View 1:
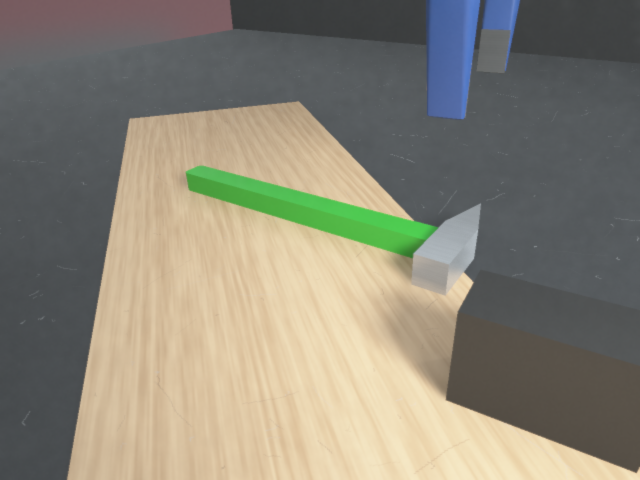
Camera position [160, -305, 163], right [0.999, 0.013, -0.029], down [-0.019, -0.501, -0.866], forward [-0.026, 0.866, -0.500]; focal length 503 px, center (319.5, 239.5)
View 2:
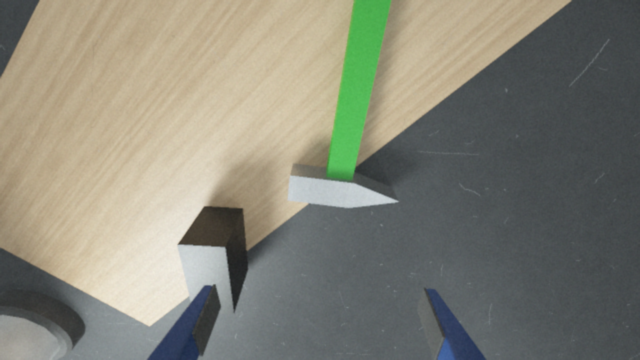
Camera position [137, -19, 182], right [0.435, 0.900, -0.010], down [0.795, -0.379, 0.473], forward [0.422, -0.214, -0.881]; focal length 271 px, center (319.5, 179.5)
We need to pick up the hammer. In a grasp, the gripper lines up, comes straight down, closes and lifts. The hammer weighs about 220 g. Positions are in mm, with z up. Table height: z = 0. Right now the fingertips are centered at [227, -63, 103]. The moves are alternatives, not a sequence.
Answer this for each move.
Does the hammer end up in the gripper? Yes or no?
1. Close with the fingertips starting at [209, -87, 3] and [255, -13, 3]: Yes
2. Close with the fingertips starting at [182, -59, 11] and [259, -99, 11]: Yes
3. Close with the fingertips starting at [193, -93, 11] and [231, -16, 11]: Yes
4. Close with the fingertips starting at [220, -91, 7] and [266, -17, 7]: No
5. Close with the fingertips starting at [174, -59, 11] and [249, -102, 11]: Yes
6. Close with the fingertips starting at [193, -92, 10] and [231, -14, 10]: Yes
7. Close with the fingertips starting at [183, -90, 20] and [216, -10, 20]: No
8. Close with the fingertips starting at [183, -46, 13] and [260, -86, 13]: Yes
